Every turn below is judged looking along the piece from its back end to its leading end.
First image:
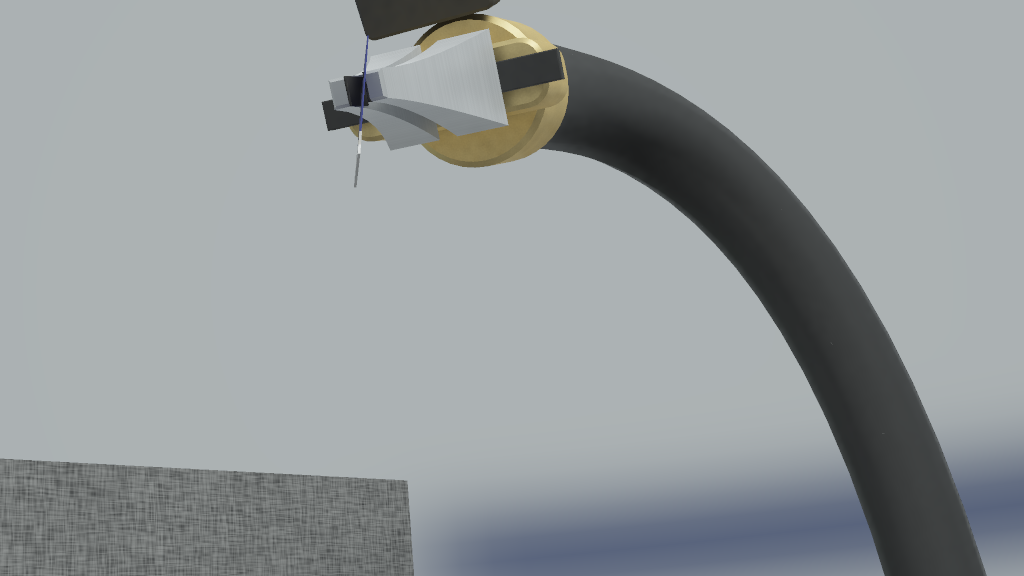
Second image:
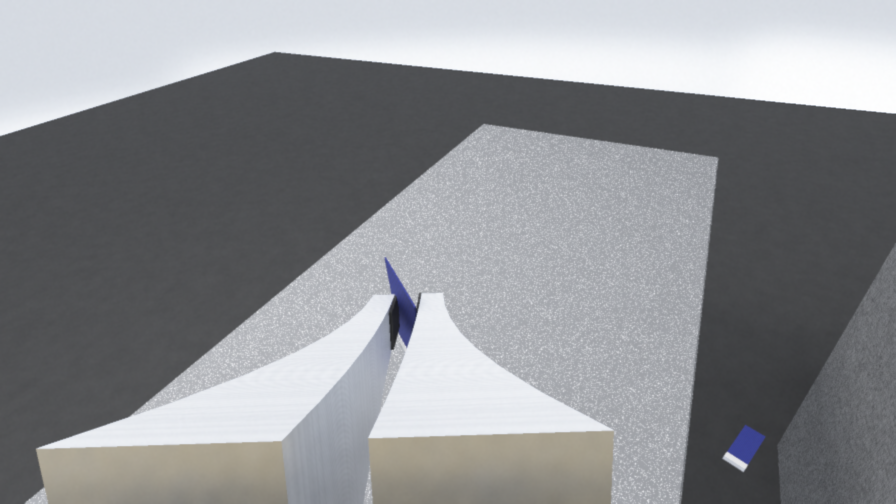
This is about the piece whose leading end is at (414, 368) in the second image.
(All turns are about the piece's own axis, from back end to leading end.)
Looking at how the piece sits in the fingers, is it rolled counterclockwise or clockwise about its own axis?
Counterclockwise
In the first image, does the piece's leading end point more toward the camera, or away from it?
Toward
